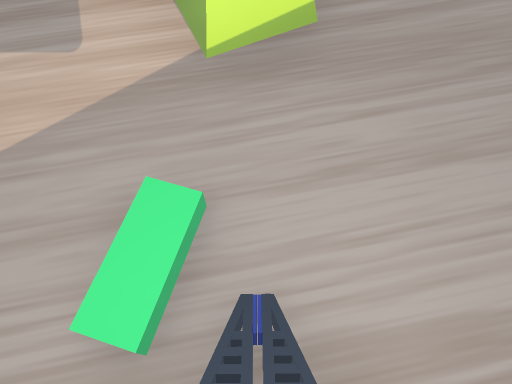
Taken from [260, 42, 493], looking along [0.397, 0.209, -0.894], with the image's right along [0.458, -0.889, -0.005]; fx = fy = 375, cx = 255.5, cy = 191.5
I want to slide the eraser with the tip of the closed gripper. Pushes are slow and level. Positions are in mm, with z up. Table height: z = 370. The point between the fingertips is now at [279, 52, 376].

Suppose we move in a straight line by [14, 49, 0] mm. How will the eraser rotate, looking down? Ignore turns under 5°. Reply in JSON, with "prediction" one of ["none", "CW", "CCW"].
{"prediction": "CCW"}
